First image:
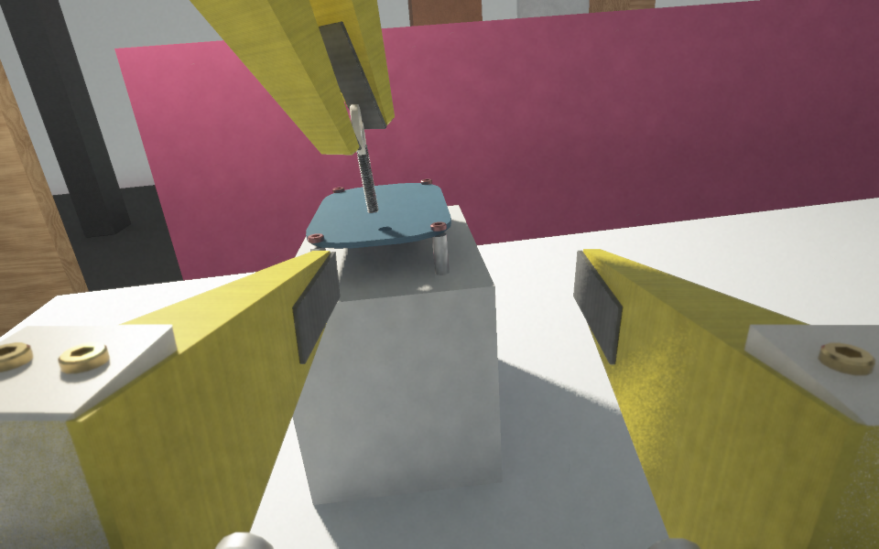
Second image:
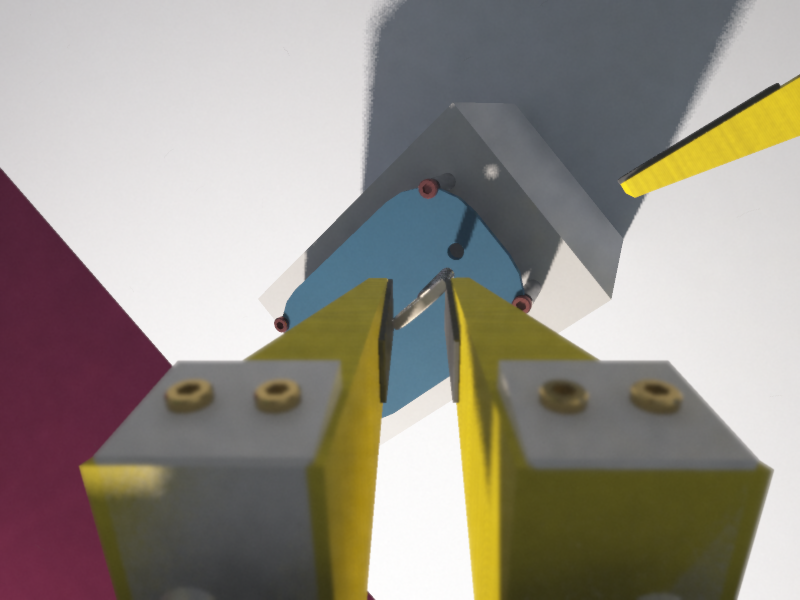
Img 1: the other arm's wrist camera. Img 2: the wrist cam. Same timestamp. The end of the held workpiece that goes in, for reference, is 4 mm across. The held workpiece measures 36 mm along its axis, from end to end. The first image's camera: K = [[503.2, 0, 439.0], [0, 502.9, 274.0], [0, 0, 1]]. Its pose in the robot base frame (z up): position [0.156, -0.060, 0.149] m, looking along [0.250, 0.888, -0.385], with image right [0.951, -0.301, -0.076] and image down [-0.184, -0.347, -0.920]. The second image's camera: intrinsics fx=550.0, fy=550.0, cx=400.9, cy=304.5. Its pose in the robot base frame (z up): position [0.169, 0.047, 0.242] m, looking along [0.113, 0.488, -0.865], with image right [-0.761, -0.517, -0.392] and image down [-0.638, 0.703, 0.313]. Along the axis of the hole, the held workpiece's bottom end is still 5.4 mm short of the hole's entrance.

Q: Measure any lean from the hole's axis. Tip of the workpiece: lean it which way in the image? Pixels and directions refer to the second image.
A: Right
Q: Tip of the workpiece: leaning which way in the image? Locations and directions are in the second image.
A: Left
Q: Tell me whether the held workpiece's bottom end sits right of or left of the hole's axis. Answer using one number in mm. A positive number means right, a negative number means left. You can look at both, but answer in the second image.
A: 0
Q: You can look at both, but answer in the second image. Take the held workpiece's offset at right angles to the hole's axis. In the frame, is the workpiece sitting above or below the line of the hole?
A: Below
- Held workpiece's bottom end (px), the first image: (373, 211)
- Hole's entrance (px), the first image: (385, 228)
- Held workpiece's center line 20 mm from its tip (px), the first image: (363, 154)
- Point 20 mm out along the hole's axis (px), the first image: (378, 170)
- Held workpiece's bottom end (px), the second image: (447, 274)
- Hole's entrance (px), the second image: (455, 251)
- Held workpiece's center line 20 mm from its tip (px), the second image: (428, 295)
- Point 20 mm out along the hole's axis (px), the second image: (430, 269)
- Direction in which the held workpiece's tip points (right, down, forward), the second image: [0.31, -0.30, 0.90]
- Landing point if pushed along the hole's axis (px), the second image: (453, 269)
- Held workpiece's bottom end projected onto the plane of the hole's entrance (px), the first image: (375, 226)
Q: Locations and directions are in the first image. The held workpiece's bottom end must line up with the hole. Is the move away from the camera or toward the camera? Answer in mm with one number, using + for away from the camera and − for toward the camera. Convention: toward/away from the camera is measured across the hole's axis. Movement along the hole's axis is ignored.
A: -4
